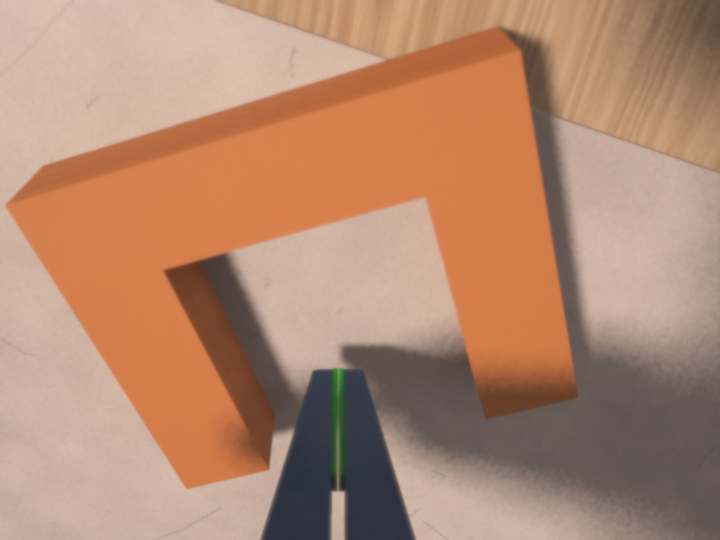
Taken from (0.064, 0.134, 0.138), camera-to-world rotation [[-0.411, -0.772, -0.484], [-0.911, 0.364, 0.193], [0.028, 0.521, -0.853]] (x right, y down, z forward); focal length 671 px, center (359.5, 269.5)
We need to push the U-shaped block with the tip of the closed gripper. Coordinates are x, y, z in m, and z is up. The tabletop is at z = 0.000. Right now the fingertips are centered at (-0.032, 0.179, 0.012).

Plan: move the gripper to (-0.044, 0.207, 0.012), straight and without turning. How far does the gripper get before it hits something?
About 0.020 m

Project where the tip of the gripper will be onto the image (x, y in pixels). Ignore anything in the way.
(260, 443)
